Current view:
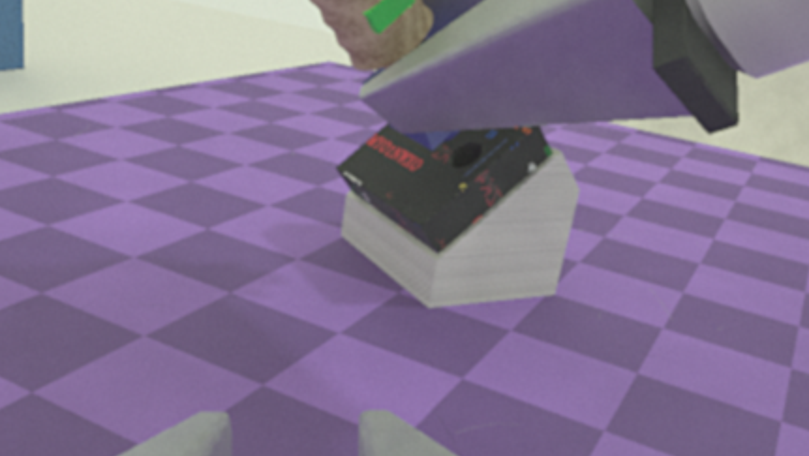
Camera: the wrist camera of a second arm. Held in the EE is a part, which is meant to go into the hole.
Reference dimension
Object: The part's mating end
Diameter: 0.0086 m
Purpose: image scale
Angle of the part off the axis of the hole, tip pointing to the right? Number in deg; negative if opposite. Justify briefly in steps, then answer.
Tip at (447, 130)
30 mm back along its center line: (395, 45)
If it were straight, that would be at (396, 41)
The difference has a component of 2.9 px to the left
At about 4.1 px/mm, that's 2.9 / 4.1 = 0.7 mm
Its tail end leans asin(0.7 / 30) = 1° that way, so its tip points to the right
=> 1
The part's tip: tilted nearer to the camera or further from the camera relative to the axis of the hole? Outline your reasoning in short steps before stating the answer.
Tip at (447, 130)
30 mm back along its center line: (395, 45)
If it were straight, that would be at (396, 41)
The difference has a component of 2.3 px nearer to the camera
At about 1.77 px/mm, that's 2.3 / 1.77 = 1.3 mm
Its tail end leans asin(1.3 / 30) = 2° that way, so its tip points further from the camera
=> Further
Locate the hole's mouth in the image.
(465, 154)
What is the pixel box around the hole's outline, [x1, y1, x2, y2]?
[449, 142, 482, 167]
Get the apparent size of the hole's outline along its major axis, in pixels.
36
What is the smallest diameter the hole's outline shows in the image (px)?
20
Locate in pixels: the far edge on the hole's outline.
(460, 146)
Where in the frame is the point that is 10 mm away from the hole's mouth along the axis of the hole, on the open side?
(450, 127)
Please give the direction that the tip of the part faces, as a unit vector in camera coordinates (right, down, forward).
[0.51, 0.60, 0.62]
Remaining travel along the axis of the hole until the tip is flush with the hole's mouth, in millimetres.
8.2 mm
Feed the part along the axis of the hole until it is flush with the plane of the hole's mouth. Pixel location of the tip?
(460, 152)
